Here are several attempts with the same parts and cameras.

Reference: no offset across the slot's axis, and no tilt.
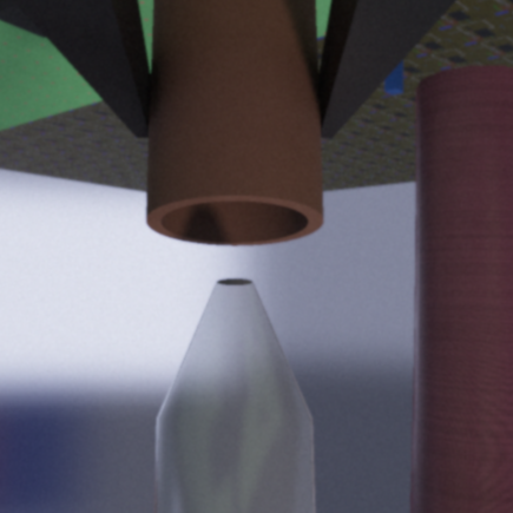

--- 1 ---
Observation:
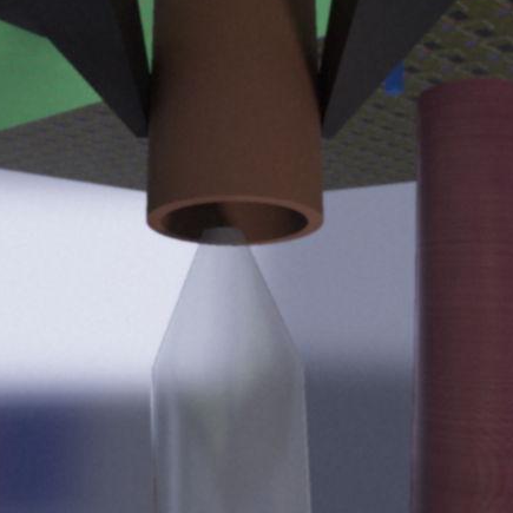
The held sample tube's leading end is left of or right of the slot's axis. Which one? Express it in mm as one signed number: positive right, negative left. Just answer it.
-2
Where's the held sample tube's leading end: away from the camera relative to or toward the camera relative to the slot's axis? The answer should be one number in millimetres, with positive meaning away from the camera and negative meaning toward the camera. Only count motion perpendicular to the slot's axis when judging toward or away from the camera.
-3
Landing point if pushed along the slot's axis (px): (222, 220)
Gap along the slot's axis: 2 mm

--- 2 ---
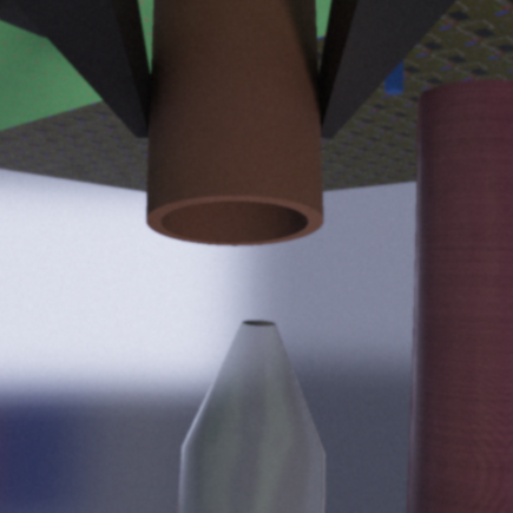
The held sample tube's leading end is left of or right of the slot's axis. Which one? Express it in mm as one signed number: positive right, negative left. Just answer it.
5
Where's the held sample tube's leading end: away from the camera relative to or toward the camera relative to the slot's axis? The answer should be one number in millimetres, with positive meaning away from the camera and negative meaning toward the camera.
14
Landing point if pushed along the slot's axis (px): (257, 242)
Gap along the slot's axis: 17 mm

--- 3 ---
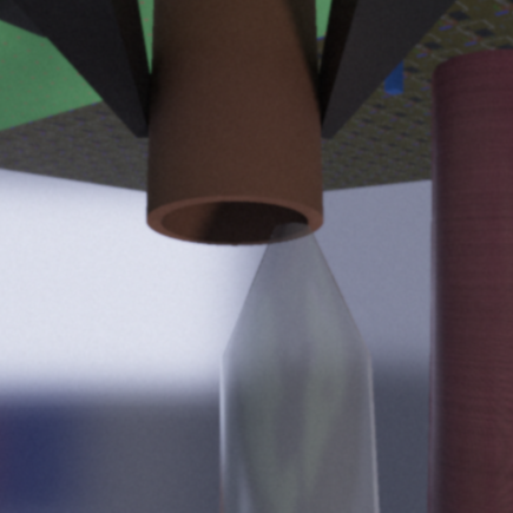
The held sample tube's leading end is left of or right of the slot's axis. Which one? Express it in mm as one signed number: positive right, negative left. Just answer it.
11
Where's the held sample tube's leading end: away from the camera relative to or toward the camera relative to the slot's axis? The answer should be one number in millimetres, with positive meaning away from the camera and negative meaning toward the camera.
3
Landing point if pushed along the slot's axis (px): (292, 227)
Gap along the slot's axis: 0 mm

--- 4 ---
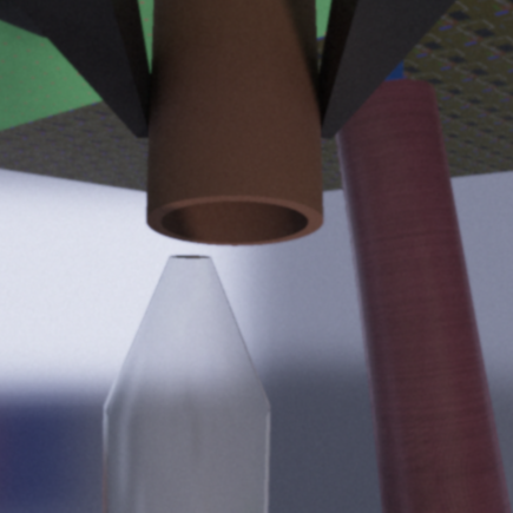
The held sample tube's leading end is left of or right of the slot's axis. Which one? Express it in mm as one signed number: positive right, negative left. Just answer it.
-8
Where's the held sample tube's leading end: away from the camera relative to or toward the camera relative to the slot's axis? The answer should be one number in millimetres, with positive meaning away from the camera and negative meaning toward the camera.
-16
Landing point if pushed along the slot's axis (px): (191, 196)
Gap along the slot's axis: 10 mm
